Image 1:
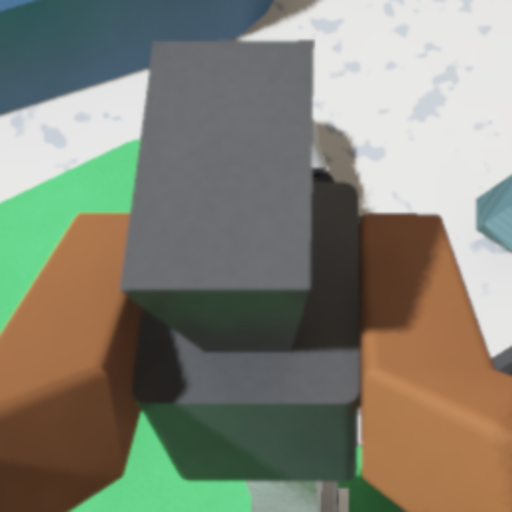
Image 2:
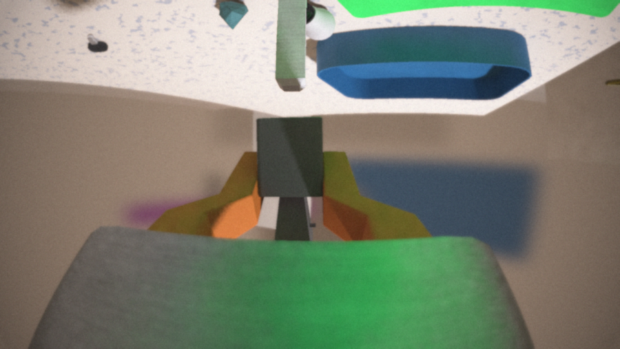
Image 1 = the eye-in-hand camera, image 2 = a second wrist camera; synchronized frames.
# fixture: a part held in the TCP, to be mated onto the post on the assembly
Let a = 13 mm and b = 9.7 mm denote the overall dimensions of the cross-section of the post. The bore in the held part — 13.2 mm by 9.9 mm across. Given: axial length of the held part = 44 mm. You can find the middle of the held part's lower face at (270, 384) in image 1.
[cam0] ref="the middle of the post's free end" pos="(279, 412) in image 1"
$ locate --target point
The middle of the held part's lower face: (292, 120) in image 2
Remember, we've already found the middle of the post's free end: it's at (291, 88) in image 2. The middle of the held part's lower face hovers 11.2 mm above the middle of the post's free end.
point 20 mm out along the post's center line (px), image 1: (269, 352)
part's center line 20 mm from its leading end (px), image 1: (254, 305)
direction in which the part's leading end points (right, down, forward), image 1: [0.03, 0.47, 0.88]
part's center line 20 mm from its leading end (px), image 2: (293, 178)
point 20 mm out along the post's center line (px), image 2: (290, 145)
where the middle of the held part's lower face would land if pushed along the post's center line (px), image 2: (292, 88)
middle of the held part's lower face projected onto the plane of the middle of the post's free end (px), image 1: (275, 414)
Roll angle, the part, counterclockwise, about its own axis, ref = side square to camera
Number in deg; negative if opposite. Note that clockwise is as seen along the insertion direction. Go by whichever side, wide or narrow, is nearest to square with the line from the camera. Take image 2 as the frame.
5
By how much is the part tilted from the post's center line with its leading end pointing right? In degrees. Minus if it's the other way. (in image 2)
-1
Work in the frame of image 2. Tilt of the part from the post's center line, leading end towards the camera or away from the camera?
towards
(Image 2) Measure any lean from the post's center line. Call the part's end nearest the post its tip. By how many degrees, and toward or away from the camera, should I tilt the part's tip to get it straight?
2 degrees, away from the camera.
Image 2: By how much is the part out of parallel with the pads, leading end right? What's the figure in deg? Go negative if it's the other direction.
-1
